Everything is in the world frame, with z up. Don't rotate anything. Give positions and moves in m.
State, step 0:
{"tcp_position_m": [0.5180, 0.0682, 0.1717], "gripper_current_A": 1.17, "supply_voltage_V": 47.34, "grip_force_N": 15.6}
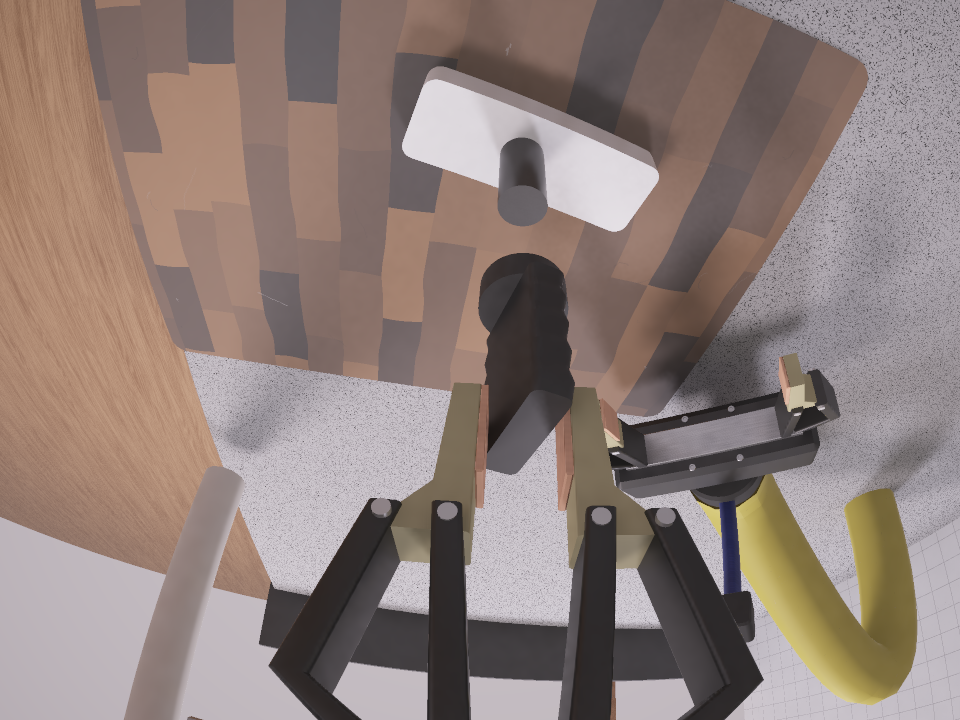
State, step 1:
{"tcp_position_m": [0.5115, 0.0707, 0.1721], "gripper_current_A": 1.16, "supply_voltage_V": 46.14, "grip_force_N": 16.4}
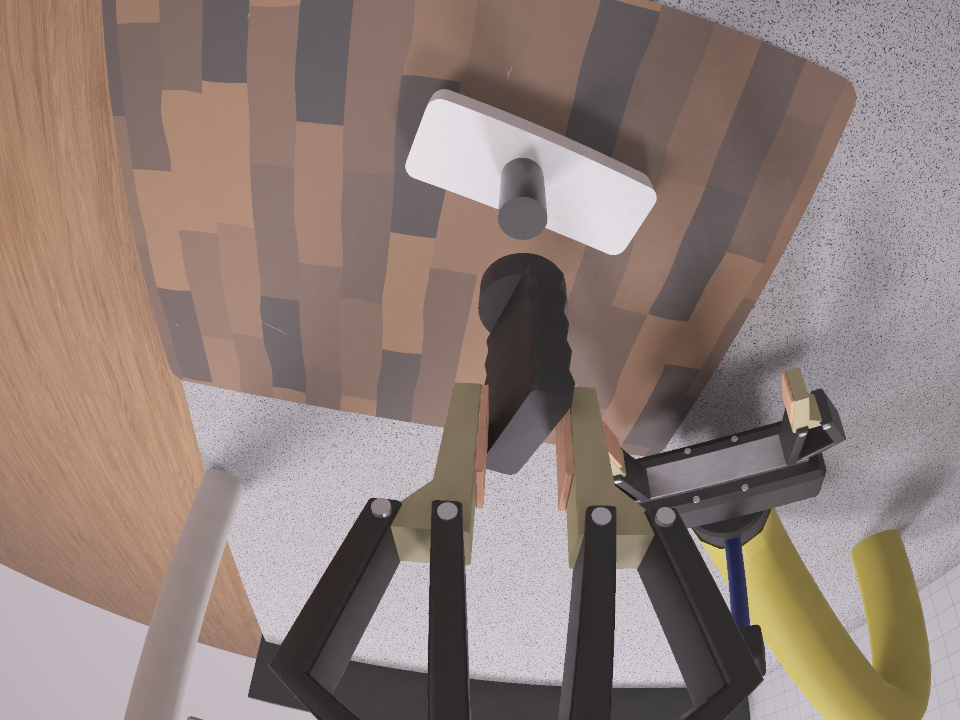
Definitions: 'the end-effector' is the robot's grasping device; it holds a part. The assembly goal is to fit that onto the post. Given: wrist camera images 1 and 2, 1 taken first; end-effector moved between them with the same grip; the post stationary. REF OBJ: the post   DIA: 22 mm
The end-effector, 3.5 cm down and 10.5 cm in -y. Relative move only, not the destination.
[0.0000, -0.1050, -0.0350]
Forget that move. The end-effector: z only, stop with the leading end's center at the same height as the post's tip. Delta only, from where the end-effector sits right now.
[0.0000, 0.0000, -0.0523]
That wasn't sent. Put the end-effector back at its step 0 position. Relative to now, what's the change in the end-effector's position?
[0.0065, -0.0025, -0.0004]
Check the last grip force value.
16.4 N
